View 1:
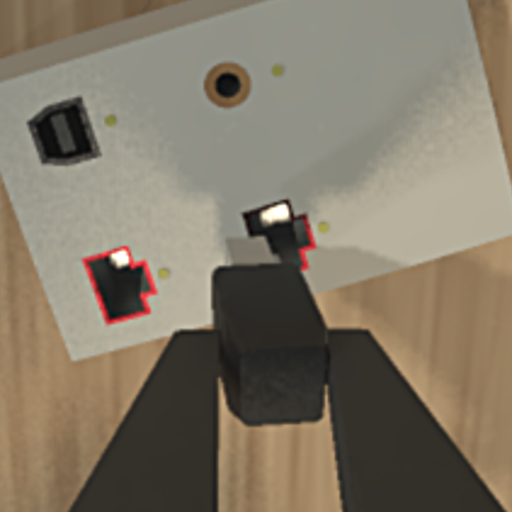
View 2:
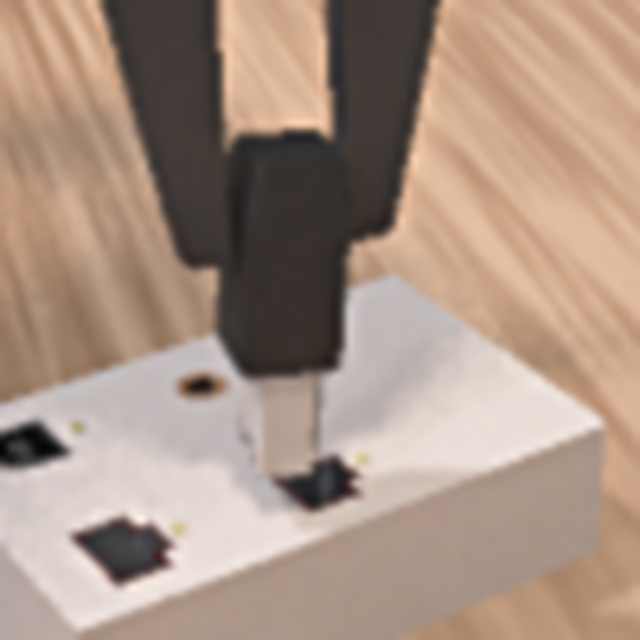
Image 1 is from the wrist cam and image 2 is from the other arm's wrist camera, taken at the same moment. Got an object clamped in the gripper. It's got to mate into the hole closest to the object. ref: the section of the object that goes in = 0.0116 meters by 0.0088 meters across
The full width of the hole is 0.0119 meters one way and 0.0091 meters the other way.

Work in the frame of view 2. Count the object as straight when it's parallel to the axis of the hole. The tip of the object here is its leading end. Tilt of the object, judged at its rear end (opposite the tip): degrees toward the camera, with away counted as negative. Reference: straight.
-3°
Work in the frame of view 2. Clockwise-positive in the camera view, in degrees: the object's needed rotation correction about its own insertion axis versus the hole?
-17°
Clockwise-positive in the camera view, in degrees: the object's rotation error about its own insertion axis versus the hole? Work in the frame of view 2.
17°
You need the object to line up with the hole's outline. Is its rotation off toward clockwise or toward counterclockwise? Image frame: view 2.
It's off toward clockwise.
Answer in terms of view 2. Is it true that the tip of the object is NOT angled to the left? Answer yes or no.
no
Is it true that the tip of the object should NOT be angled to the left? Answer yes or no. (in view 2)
yes
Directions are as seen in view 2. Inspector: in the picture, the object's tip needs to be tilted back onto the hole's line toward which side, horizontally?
Right
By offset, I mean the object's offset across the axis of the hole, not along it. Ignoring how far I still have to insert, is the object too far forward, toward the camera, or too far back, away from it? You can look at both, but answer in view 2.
It's too far forward.
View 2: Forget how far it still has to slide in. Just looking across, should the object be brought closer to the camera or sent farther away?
farther away
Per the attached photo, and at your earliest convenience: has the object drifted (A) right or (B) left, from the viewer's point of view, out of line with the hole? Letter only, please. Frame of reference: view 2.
B
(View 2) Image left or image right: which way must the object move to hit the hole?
Image right
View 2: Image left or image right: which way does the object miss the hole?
Image left
